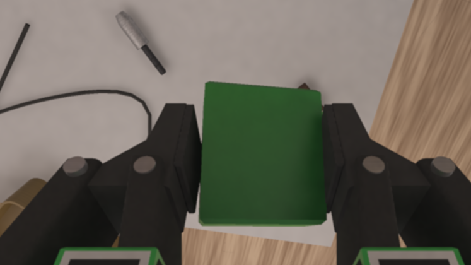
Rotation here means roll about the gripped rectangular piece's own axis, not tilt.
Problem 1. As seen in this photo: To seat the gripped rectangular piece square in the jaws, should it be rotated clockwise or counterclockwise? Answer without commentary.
Counterclockwise
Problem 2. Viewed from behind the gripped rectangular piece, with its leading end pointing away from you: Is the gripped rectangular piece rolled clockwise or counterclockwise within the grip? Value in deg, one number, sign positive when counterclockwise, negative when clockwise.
-11
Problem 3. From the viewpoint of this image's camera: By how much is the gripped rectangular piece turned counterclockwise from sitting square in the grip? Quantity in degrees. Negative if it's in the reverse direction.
-11
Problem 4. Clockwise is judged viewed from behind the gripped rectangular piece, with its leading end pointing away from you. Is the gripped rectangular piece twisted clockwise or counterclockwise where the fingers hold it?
Clockwise
